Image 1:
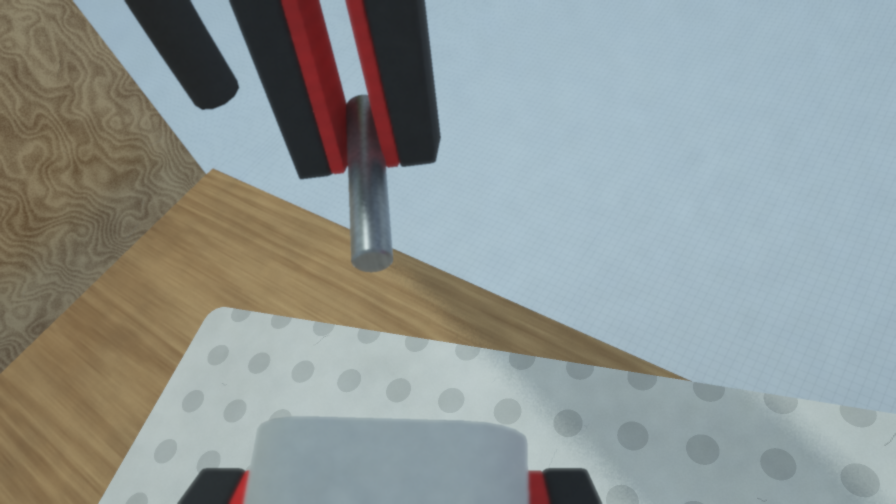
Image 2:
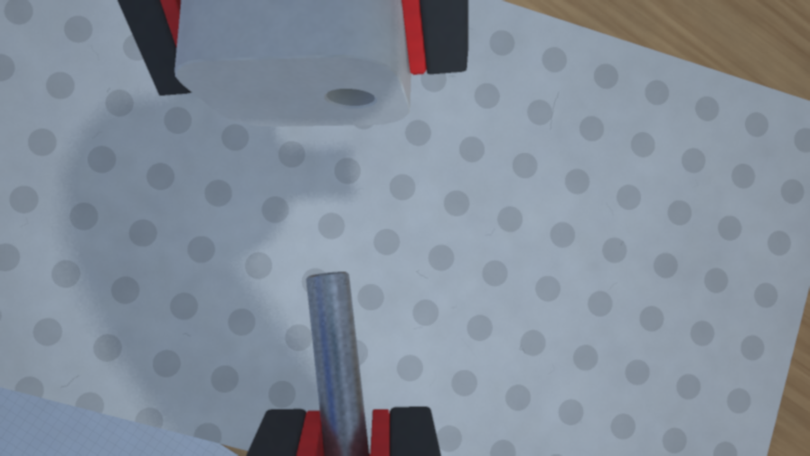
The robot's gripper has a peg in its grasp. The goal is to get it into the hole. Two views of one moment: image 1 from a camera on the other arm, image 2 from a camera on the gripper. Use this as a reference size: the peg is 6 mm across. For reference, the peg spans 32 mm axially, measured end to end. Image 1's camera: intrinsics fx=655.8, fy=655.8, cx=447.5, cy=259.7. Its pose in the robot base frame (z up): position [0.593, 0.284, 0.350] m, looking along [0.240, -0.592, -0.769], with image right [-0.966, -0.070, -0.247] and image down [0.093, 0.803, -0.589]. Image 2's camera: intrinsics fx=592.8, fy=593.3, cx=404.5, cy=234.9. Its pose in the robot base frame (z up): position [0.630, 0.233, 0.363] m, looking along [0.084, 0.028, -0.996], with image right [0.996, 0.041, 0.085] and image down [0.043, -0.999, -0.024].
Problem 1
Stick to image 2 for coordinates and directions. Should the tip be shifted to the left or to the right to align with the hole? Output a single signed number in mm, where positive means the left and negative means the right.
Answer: -2.1
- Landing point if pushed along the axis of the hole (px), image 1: (352, 445)
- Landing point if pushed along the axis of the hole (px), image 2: (336, 95)
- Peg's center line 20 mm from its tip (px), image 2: (343, 421)
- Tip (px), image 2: (327, 274)
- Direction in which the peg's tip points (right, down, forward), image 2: [-0.12, -0.98, 0.12]
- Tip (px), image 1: (372, 262)
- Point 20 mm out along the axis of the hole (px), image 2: (344, 232)

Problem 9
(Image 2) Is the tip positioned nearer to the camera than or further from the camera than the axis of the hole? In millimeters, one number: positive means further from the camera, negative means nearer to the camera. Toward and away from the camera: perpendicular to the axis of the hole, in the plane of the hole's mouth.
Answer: -1.0
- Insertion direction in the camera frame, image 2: [0.03, -0.99, 0.15]
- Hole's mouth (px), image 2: (350, 99)
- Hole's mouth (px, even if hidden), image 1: (340, 447)

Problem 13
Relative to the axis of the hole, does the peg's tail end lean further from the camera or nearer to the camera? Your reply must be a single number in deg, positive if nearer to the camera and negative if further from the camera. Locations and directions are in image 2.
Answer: -0.6

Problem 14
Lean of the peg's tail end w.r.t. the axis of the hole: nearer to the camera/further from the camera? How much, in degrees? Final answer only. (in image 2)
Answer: Further, 0.6 degrees
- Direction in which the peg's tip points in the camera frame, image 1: [0.11, 0.84, -0.54]
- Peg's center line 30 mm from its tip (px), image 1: (364, 112)
